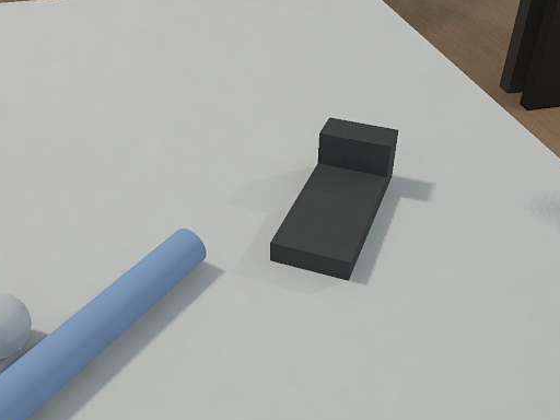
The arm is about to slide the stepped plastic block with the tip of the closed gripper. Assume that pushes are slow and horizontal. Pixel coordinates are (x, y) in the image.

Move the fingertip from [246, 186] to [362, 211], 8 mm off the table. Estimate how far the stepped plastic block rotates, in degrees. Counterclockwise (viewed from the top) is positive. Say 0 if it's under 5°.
47
